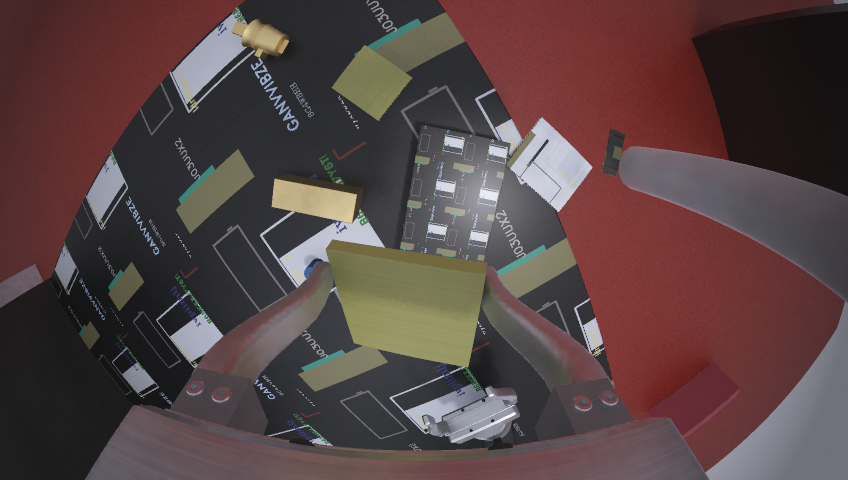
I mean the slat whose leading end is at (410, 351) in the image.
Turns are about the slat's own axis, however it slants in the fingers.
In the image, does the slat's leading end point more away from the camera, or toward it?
away
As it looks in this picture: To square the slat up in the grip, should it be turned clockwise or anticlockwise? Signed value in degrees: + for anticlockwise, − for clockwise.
15
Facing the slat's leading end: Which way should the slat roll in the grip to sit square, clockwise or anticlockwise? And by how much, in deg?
15° clockwise
